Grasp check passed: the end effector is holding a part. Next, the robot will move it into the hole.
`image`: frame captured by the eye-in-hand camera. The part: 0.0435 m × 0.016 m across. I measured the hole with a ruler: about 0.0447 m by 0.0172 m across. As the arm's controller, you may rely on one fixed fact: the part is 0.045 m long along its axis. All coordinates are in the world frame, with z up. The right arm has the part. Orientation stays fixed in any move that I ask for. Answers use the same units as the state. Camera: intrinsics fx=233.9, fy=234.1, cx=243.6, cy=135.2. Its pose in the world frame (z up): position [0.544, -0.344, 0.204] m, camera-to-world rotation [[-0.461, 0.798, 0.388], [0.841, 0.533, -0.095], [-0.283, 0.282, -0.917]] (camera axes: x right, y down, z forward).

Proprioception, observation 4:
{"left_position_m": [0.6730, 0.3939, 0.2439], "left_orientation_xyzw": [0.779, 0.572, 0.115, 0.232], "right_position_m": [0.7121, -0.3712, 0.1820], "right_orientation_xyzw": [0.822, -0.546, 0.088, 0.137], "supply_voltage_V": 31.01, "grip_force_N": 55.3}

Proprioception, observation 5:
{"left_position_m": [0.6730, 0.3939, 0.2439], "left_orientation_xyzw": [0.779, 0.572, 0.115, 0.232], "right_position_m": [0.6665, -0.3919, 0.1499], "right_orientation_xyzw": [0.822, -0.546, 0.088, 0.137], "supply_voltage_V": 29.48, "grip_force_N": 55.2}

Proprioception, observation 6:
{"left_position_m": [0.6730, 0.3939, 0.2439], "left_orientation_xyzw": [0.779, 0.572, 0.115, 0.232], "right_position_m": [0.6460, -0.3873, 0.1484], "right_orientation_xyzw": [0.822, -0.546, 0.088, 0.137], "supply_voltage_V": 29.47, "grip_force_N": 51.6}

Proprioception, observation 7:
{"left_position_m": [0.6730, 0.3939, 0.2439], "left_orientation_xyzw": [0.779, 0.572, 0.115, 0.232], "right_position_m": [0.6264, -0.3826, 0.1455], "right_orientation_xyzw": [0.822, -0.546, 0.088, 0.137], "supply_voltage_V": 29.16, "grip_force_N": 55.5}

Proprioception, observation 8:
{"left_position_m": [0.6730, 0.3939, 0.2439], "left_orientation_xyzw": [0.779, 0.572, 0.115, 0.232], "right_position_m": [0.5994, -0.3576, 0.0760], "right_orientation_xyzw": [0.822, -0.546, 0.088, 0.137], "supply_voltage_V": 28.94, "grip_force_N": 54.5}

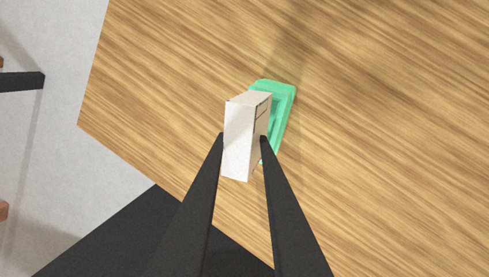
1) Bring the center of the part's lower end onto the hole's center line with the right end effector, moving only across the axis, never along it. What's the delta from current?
[0.0056, 0.0022, 0.0000]
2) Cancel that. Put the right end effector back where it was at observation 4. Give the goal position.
[0.7121, -0.3712, 0.1820]
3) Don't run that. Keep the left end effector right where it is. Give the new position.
[0.6730, 0.3939, 0.2439]
